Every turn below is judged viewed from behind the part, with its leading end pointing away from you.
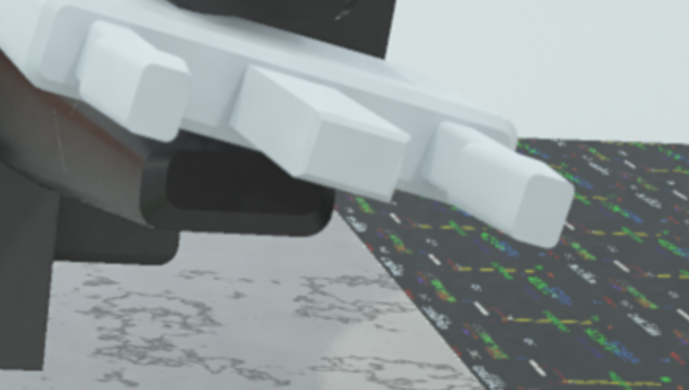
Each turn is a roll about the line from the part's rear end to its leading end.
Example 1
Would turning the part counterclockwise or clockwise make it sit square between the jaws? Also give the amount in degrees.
12° clockwise
